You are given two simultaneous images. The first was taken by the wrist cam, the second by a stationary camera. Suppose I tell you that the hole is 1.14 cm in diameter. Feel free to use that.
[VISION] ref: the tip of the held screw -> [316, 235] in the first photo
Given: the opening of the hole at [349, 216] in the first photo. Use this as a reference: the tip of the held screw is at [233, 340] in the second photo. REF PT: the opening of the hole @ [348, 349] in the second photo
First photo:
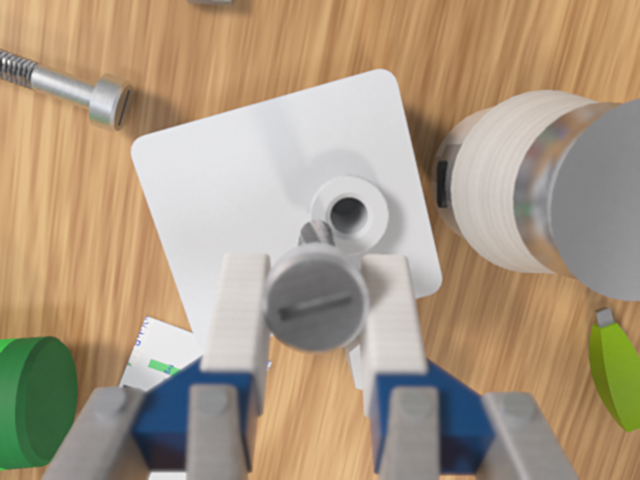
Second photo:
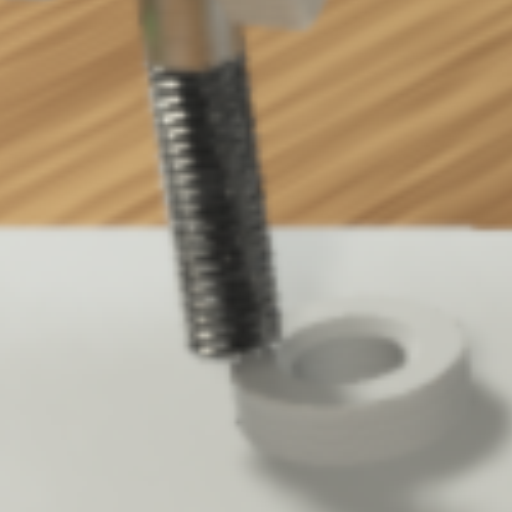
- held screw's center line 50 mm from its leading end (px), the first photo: [315, 287]
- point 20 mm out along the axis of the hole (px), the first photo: [354, 229]
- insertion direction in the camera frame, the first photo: [0.00, -0.21, 0.98]
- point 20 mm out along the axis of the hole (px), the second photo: [325, 165]
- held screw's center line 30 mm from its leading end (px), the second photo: [196, 61]
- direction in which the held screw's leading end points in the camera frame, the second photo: [0.11, 0.91, 0.39]
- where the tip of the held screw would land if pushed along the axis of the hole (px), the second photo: [236, 360]
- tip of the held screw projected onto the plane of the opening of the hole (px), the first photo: [316, 234]
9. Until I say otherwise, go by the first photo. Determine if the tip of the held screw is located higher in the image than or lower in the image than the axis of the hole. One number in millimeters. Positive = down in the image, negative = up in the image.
5.2
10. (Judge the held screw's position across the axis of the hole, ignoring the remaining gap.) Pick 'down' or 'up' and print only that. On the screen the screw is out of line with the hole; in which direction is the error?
down
